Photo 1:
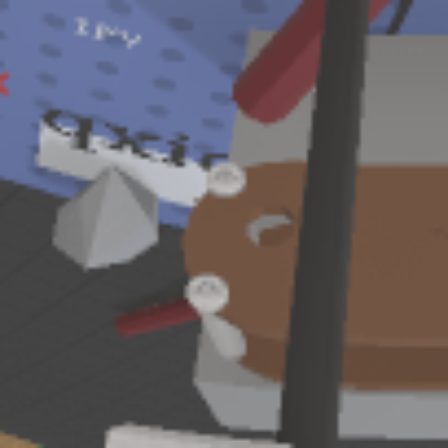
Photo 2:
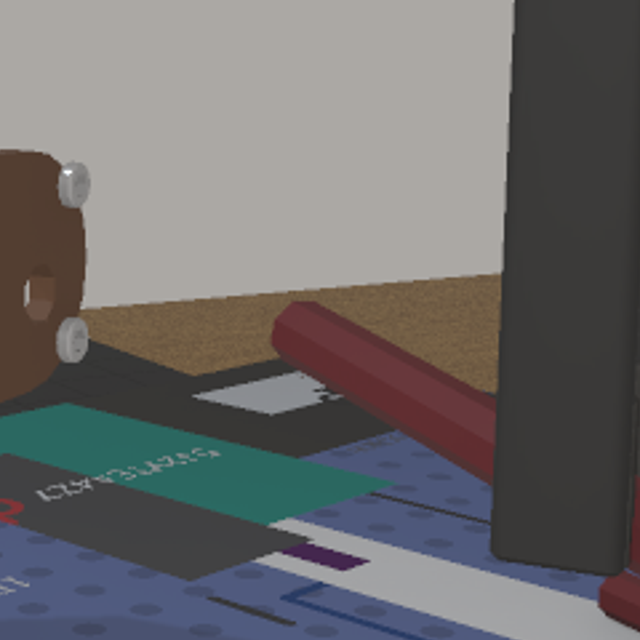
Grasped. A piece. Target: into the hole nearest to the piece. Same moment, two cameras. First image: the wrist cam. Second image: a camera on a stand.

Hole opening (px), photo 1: (269, 224)
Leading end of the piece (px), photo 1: (258, 100)
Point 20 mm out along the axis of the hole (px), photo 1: (253, 168)
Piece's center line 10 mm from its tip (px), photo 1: (293, 61)
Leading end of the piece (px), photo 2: (297, 330)
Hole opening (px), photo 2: (40, 293)
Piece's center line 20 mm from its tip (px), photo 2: (395, 386)
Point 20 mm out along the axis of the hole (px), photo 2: (171, 306)
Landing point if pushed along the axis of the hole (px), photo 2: (29, 303)
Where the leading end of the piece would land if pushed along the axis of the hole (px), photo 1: (288, 221)
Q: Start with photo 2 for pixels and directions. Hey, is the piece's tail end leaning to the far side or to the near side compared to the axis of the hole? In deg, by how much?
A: 31 deg to the near side
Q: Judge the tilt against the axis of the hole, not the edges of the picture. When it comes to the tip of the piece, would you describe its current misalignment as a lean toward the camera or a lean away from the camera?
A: Away
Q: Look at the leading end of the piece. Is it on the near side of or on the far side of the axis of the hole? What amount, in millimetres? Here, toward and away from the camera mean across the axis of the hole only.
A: 2.7 mm to the near side
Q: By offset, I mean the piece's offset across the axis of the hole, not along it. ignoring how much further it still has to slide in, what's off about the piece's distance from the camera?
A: it's too close
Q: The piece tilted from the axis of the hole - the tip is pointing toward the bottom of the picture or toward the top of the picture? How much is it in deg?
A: 15 deg up
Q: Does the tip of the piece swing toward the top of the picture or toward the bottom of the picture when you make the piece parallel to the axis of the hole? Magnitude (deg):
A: 15 deg down
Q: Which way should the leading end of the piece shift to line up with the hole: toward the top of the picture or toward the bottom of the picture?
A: Up
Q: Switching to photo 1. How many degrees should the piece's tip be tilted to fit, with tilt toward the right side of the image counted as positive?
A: 34°
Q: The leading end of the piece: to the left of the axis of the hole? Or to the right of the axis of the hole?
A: Right
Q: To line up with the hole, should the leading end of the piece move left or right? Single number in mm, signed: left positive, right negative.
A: 3.1
